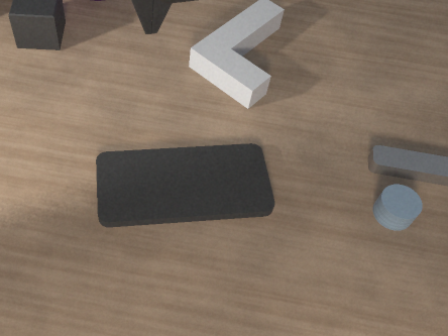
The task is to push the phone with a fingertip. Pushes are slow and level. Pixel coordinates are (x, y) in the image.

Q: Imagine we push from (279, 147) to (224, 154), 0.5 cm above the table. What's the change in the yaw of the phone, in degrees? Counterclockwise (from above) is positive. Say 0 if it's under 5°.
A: 7
